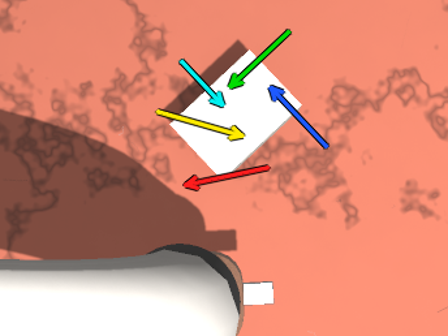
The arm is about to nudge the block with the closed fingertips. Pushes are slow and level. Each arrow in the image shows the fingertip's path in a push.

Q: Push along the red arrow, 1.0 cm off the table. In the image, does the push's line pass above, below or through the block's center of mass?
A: Below it

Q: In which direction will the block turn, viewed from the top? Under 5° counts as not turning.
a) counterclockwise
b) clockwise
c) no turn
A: b
